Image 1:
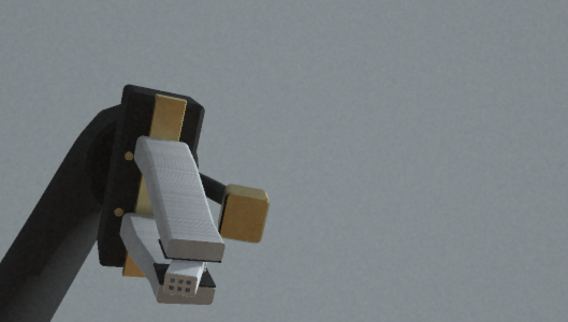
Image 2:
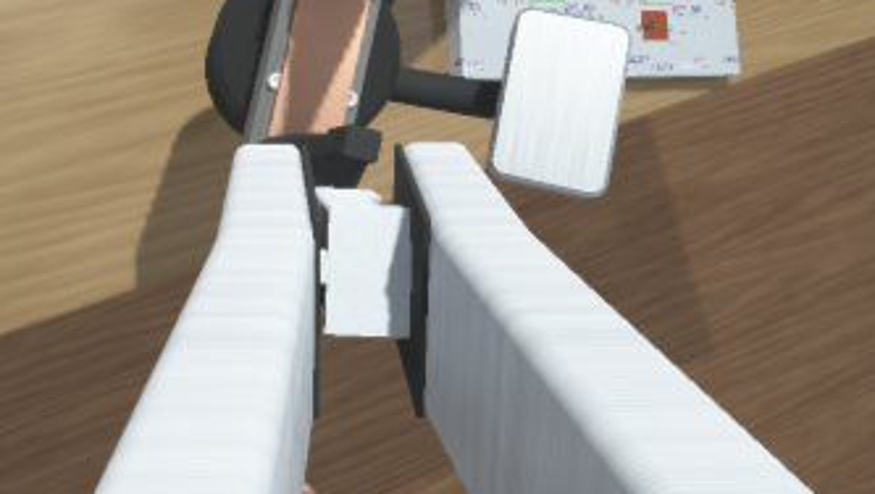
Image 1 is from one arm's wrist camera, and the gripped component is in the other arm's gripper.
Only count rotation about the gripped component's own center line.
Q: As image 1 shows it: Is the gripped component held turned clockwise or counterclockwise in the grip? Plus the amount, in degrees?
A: counterclockwise, 3 deg

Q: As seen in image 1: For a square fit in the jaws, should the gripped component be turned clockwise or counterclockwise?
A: clockwise

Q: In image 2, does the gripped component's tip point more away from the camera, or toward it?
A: away

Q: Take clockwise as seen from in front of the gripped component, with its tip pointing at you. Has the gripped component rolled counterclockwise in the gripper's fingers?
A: yes
